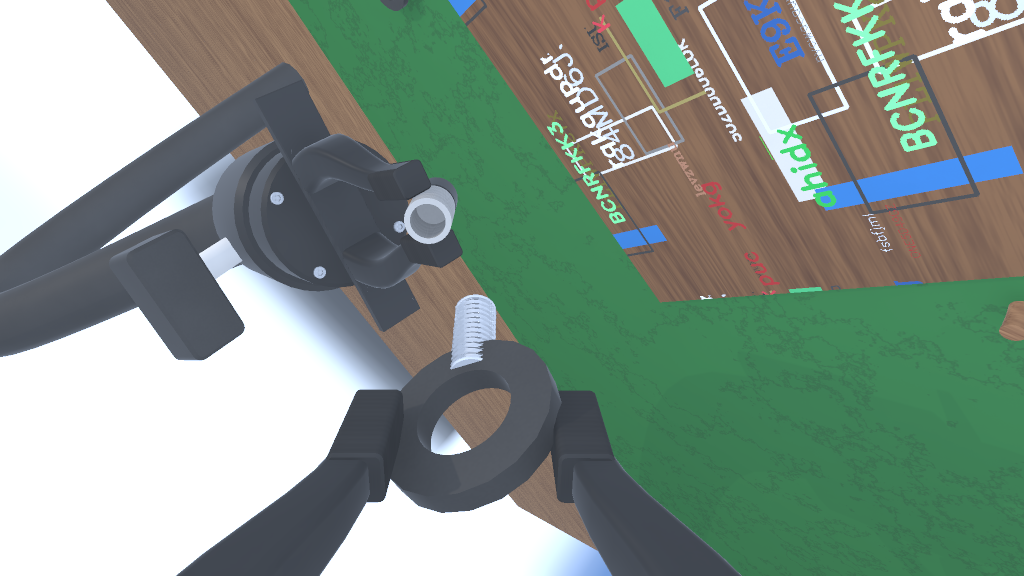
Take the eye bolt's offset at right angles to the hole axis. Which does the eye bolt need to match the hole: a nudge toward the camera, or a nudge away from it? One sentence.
It needs a nudge toward the camera.
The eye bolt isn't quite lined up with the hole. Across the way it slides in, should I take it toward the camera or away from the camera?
toward
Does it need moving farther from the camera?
No.
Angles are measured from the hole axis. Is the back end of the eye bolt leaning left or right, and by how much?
Right, 3.4°
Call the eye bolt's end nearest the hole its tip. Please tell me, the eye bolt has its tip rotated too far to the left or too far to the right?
Too far to the left.
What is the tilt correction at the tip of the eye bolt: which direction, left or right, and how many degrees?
Right, 3.4°
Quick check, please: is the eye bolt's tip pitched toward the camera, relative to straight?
Yes
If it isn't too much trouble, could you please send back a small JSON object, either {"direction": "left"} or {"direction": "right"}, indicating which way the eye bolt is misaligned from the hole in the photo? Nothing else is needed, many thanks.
{"direction": "right"}
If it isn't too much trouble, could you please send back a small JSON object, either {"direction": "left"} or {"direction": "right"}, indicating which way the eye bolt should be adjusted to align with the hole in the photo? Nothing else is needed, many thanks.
{"direction": "left"}
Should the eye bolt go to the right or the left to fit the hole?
It should go to the left.
